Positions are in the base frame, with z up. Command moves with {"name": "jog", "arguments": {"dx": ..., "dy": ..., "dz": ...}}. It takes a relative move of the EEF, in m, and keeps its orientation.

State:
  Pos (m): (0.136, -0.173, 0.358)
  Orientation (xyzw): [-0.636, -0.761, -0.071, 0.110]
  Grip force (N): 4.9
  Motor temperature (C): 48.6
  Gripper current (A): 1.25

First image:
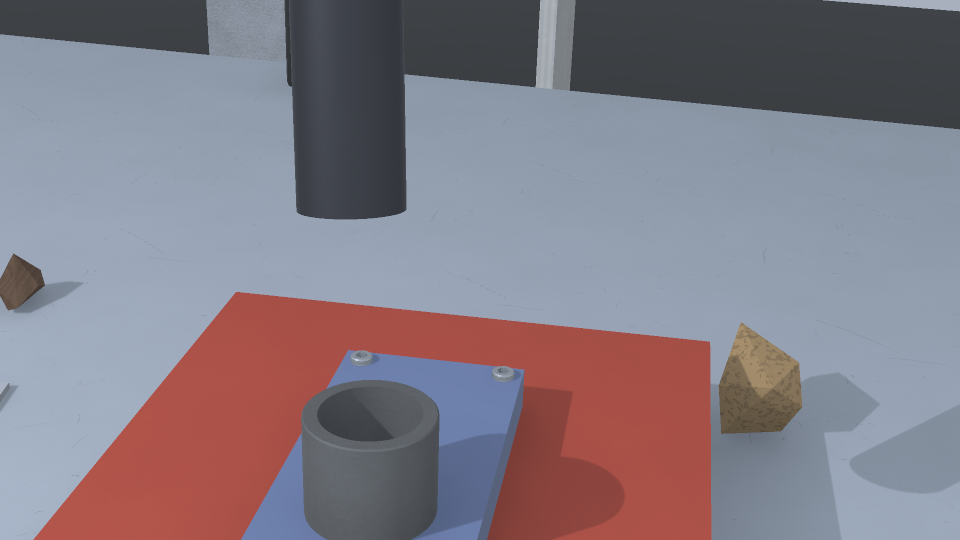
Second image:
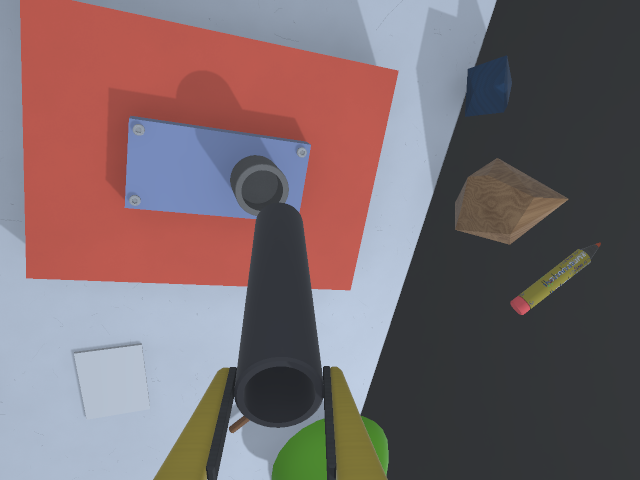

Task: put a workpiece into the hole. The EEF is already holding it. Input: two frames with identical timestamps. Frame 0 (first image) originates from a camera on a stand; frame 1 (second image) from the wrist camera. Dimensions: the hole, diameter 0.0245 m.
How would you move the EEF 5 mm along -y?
{"name": "jog", "arguments": {"dx": 0.000, "dy": -0.005, "dz": 0.000}}

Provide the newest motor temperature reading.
48.6 C
